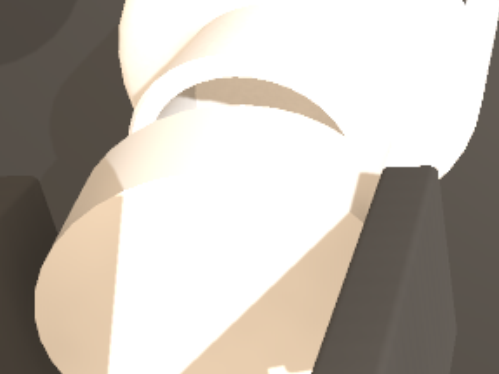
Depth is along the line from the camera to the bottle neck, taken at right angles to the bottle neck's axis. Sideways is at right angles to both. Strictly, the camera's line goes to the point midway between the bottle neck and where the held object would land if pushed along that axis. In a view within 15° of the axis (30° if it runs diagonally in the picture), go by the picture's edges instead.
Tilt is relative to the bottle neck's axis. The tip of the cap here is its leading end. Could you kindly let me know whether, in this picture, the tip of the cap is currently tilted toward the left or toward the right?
The tip is tilted toward the left.

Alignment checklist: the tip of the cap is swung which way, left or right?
left

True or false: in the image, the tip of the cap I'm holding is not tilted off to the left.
False

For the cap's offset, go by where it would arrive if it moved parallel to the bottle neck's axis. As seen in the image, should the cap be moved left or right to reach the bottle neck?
Left

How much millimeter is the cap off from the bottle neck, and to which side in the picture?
3.3 mm to the right

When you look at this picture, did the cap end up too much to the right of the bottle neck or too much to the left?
right

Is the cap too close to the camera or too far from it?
Too far

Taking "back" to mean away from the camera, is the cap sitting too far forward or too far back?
too far back

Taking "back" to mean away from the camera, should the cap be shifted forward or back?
forward
